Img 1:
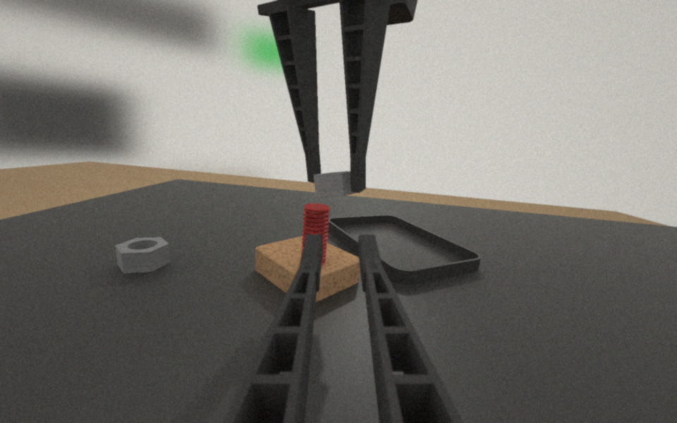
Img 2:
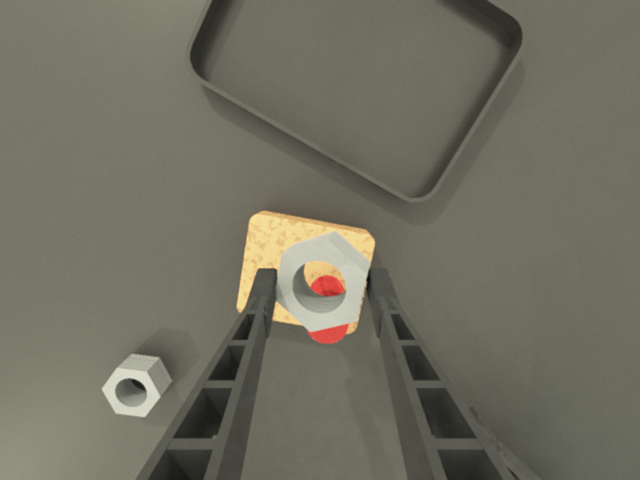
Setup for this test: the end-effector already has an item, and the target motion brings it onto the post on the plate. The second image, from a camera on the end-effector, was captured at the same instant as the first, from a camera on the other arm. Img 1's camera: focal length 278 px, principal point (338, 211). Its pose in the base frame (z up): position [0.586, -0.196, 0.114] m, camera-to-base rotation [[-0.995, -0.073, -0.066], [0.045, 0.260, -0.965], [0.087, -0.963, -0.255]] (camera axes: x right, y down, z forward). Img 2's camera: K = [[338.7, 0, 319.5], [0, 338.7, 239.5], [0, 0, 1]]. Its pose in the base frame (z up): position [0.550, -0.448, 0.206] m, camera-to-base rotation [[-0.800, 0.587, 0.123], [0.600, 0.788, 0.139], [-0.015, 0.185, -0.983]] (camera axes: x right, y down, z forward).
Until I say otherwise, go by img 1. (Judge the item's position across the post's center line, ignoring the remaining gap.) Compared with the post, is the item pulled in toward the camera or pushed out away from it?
Pushed out

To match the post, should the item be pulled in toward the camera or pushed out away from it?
Pulled in

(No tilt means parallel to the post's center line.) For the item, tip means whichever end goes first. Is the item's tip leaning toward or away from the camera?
It's leaning toward the camera.

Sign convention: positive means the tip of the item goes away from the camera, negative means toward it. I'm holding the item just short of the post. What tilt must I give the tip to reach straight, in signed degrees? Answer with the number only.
5

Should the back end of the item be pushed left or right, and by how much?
Right, 11°

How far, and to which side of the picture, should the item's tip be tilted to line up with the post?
11° to the left
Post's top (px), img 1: (317, 206)
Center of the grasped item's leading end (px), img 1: (337, 193)
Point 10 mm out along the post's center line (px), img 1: (318, 192)
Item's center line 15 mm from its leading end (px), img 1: (335, 175)
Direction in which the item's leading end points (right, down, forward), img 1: [0.10, 0.98, 0.17]
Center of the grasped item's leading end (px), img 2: (327, 273)
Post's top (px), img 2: (327, 324)
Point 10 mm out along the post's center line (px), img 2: (327, 334)
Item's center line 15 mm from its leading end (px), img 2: (320, 285)
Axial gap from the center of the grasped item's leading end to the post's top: 6 mm
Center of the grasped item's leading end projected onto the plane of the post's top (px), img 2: (327, 269)
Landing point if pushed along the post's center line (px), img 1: (336, 201)

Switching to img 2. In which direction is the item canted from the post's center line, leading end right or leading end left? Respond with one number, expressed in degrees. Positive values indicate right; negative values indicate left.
12
